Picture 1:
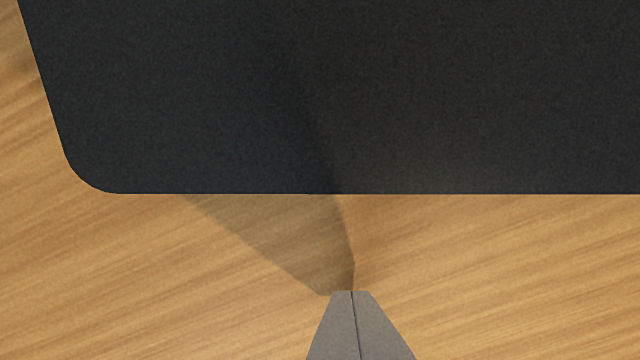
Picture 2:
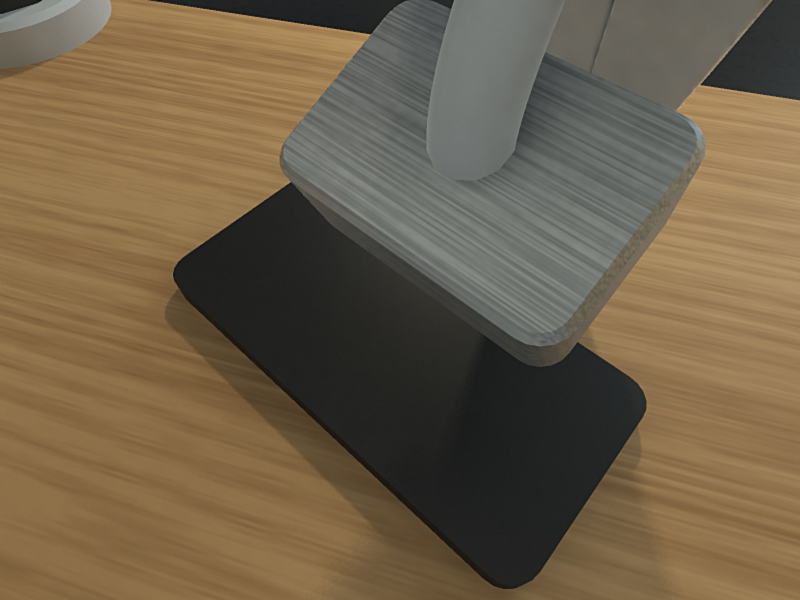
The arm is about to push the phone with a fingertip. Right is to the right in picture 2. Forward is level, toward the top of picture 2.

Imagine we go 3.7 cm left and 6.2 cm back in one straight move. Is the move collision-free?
No.
